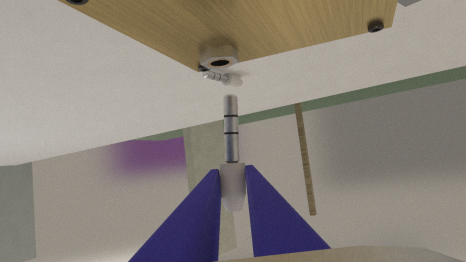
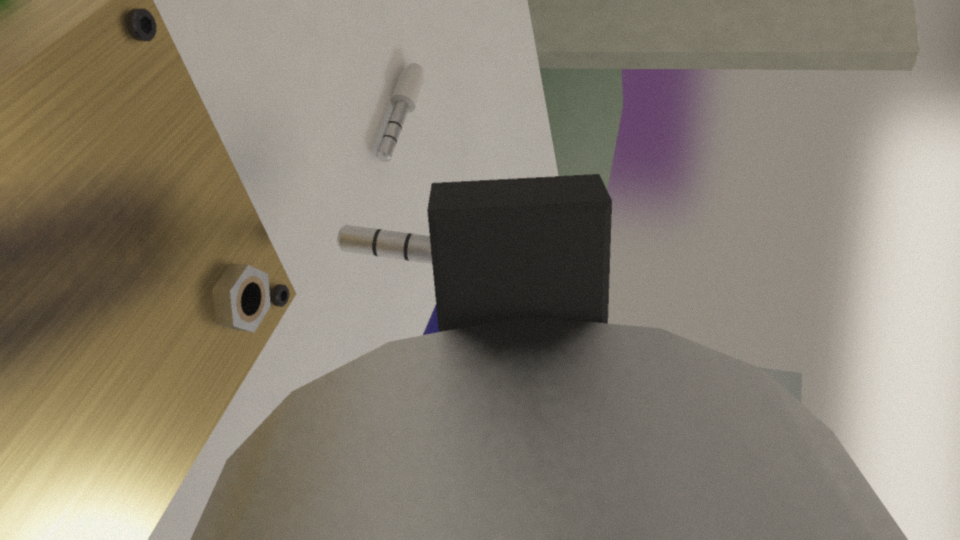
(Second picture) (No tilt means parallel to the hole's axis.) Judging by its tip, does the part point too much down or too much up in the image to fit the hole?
up

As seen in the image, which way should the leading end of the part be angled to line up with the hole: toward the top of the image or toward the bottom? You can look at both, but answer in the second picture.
bottom

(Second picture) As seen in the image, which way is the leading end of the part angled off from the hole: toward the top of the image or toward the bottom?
top

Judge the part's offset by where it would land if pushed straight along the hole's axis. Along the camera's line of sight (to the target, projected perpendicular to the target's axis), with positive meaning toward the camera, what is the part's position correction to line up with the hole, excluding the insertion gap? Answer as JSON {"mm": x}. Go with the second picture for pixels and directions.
{"mm": 24}

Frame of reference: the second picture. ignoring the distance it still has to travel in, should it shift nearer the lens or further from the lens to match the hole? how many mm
nearer the lens, 24 mm

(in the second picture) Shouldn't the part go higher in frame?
No

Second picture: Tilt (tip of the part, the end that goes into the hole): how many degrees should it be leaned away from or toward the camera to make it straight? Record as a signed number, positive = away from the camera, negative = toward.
6°

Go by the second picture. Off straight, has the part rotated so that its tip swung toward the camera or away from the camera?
Toward the camera

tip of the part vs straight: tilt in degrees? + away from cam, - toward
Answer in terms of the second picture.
-6°
